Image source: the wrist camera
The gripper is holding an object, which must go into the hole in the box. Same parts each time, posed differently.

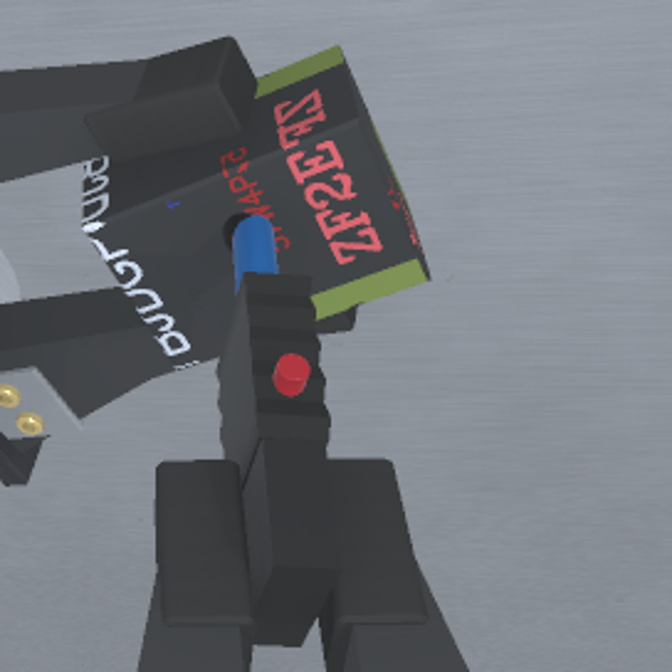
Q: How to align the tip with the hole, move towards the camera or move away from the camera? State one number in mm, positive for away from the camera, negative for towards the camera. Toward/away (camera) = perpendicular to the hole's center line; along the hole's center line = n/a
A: +2
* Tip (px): (252, 235)
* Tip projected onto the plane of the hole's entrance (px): (251, 228)
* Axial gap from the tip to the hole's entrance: 1 mm

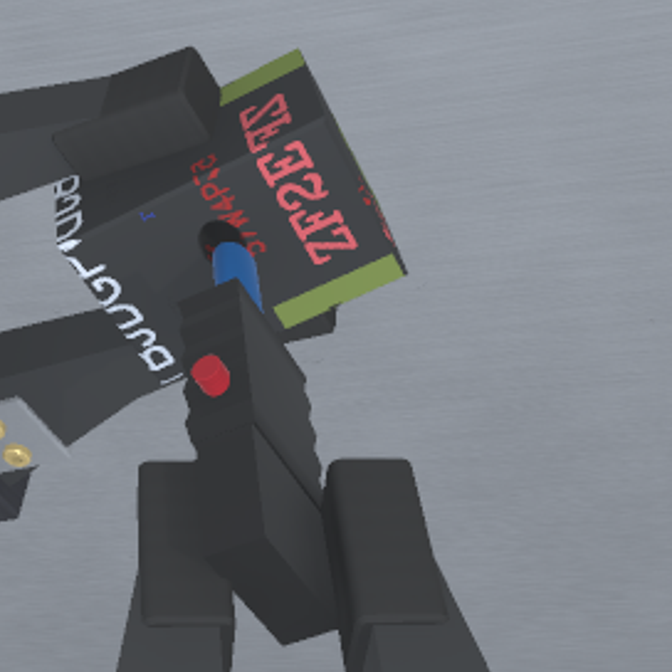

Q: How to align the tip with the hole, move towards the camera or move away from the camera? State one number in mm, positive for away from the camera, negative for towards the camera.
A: -3
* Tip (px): (234, 262)
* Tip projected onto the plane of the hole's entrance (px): (233, 260)
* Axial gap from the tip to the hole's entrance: 0 mm

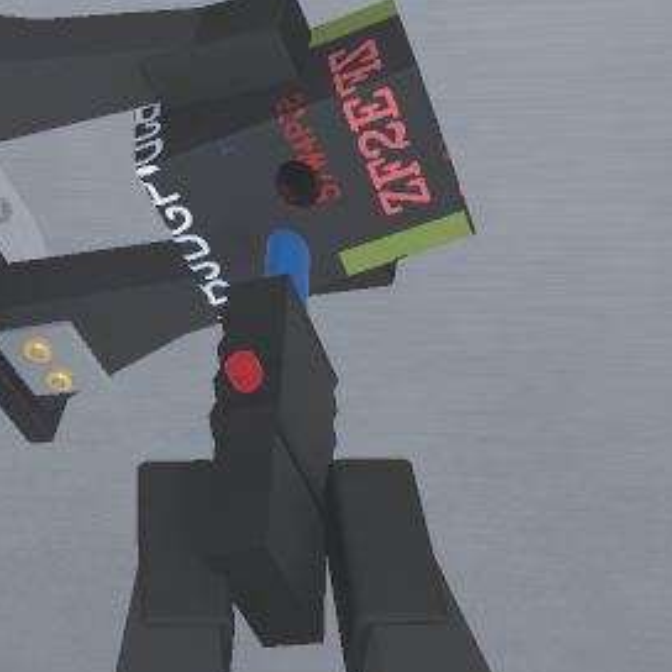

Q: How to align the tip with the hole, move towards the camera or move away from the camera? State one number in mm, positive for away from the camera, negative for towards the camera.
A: -5
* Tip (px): (288, 249)
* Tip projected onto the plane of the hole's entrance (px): (282, 215)
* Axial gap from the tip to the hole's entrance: 7 mm

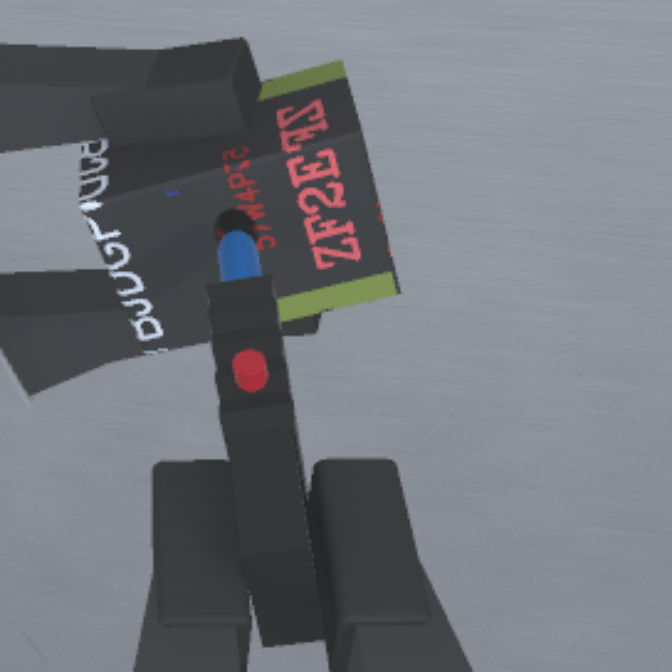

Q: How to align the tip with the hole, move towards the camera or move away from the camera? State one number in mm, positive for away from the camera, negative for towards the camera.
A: +1
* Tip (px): (237, 251)
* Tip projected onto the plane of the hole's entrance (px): (234, 225)
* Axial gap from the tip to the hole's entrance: 6 mm

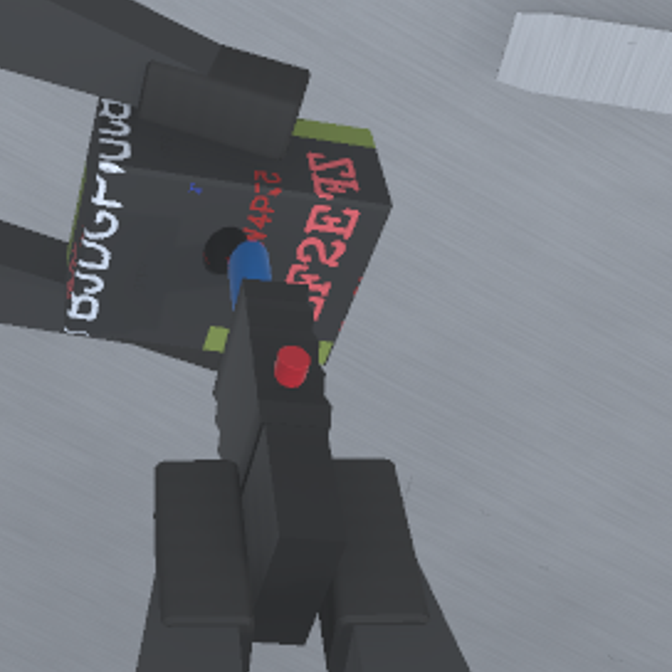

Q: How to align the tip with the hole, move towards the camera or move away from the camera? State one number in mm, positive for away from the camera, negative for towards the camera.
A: -2
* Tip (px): (247, 262)
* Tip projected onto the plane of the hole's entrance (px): (247, 261)
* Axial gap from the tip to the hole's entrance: 0 mm

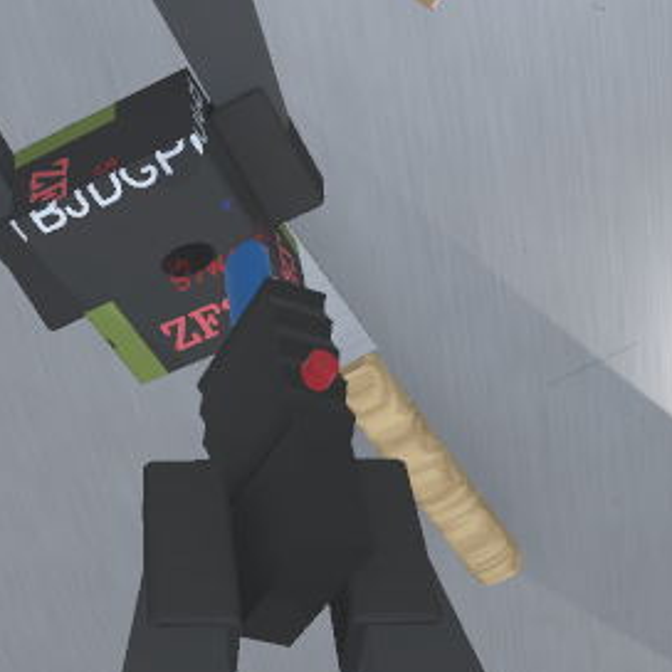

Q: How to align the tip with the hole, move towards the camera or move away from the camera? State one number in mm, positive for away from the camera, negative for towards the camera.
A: +8
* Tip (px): (245, 262)
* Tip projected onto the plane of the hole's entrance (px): (237, 209)
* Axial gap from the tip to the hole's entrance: 11 mm

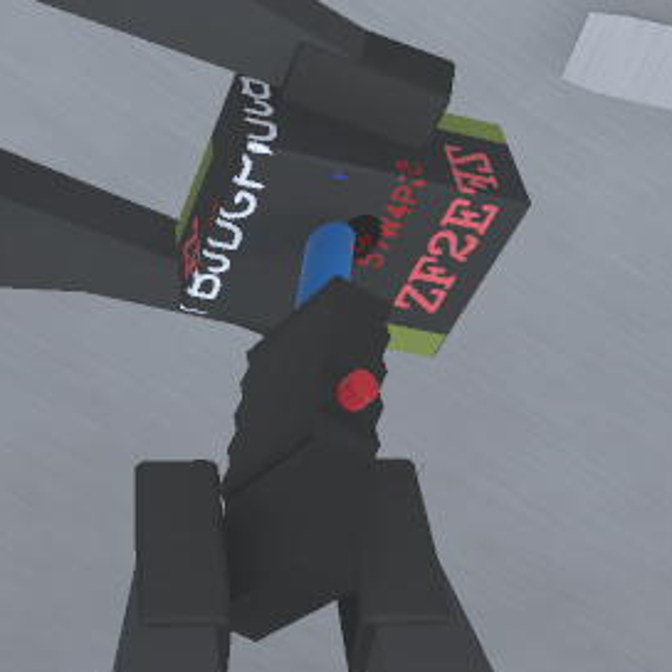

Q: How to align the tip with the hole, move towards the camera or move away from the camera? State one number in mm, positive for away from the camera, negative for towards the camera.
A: +3
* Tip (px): (330, 240)
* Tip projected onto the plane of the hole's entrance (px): (328, 230)
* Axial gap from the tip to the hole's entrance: 2 mm

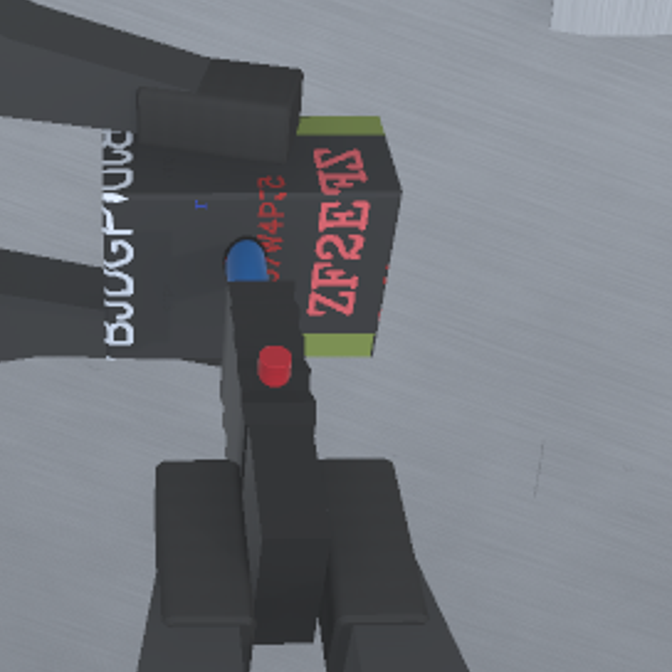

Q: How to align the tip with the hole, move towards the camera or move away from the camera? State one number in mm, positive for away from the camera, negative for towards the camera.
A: 0
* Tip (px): (245, 262)
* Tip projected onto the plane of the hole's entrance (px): (245, 261)
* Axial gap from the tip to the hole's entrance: 0 mm
